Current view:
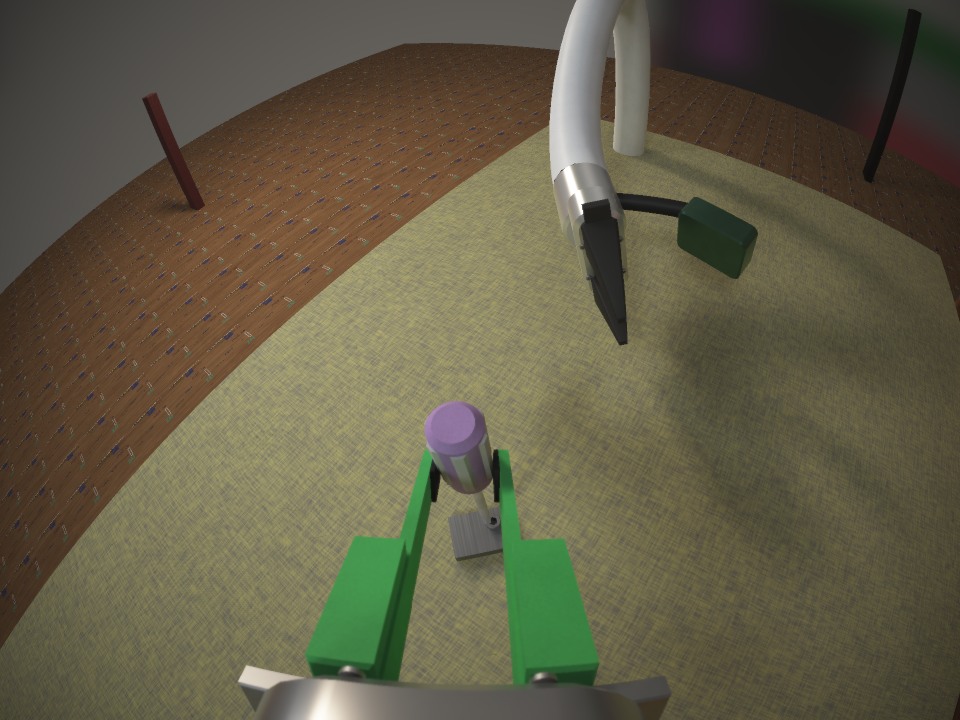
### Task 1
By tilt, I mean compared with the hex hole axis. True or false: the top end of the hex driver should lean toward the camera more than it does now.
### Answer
False

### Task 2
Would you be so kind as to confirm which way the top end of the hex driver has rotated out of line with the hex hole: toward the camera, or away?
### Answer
Toward

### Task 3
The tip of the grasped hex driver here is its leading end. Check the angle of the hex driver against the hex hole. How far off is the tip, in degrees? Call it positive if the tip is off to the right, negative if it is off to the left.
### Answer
+2°

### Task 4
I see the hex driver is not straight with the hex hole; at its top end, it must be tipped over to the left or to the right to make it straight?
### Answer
It must be tipped to the right.

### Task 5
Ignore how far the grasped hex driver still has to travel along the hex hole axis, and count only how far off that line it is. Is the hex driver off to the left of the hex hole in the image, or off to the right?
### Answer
It's off to the left.

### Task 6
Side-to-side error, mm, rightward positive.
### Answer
-3 mm

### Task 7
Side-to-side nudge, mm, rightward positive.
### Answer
3 mm

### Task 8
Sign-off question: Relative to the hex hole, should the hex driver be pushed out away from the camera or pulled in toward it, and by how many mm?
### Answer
Out away from the camera, 2 mm

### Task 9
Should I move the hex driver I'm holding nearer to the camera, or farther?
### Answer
I should move it farther.
